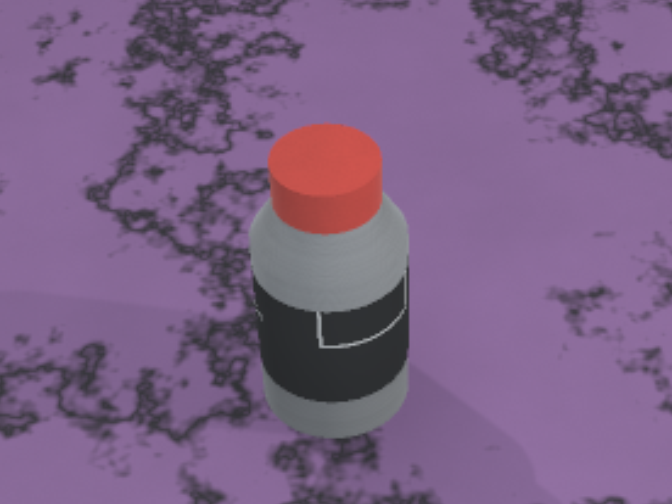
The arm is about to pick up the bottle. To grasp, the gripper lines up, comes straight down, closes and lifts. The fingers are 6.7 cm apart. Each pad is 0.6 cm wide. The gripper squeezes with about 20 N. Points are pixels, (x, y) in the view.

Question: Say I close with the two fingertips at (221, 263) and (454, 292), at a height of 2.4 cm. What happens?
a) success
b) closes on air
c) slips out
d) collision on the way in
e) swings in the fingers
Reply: c
